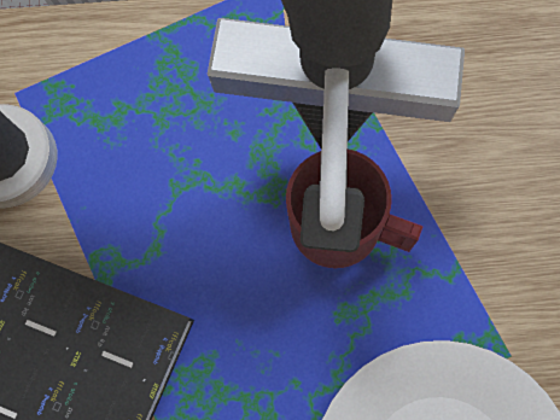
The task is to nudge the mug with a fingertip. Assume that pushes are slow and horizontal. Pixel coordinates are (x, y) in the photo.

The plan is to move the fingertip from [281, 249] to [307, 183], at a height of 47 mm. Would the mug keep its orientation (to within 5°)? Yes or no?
No

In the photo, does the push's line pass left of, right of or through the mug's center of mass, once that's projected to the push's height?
Left of it

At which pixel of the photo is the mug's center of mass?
[343, 216]
